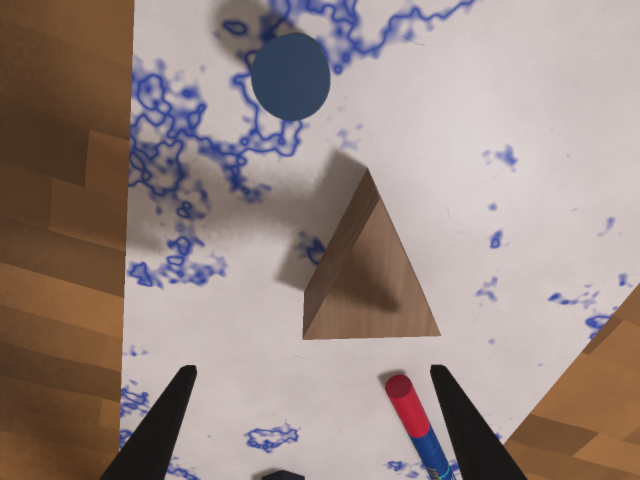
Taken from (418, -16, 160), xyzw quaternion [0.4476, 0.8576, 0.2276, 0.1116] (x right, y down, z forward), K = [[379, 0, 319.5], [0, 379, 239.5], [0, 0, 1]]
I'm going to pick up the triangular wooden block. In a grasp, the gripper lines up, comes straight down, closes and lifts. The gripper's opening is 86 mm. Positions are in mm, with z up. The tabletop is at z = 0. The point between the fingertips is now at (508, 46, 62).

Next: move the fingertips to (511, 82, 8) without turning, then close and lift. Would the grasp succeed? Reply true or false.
false

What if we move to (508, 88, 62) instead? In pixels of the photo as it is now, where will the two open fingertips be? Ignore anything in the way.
(292, 410) and (506, 409)

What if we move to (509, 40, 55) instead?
(185, 348) and (411, 348)

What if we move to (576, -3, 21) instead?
(66, 344) and (241, 343)

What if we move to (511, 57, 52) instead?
(223, 365) and (437, 364)

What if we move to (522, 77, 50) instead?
(253, 394) and (453, 393)
